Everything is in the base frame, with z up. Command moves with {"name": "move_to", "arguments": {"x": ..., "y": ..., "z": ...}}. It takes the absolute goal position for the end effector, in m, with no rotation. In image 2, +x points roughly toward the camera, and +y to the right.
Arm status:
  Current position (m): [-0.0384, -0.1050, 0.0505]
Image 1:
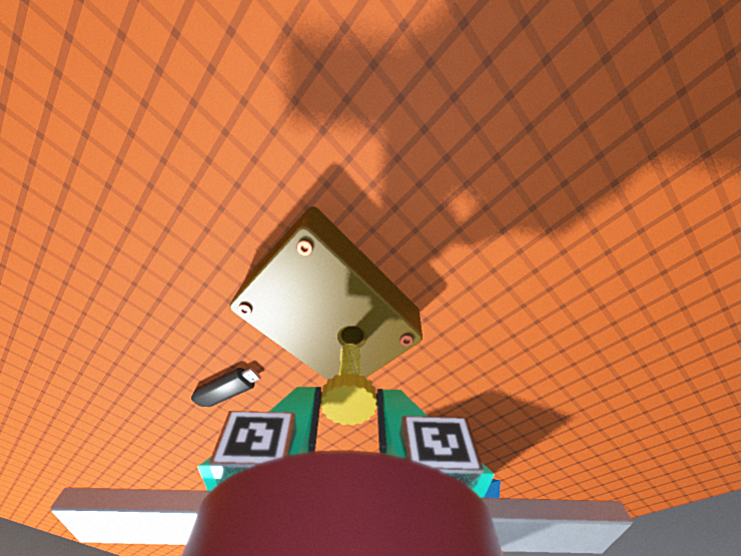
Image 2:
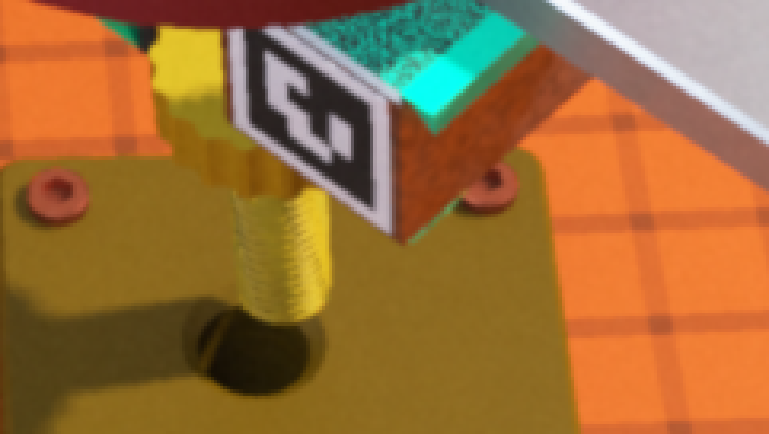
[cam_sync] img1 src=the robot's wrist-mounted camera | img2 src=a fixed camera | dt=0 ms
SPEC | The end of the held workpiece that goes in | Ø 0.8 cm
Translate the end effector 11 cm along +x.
{"name": "move_to", "arguments": {"x": 0.0716, "y": -0.1050, "z": 0.0505}}
